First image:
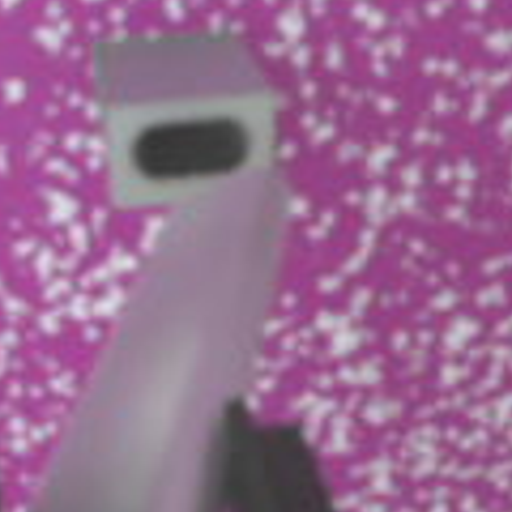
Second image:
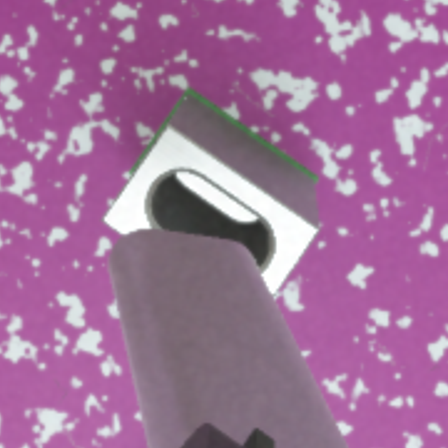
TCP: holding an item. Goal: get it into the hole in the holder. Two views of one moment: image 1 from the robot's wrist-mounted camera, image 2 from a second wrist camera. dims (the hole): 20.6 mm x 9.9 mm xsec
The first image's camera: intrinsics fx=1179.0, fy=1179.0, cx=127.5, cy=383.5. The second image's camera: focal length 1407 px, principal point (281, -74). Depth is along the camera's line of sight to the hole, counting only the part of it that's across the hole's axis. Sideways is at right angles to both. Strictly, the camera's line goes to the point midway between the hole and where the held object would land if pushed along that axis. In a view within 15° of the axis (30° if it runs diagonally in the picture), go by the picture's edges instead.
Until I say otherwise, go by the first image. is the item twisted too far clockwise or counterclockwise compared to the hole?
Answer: counterclockwise

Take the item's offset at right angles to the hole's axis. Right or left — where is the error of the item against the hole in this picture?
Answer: Right

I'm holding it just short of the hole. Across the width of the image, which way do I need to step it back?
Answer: To the left.

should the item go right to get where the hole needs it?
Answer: no

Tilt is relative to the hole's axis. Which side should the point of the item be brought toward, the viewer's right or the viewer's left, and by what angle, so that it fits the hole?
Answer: The viewer's left, 14°
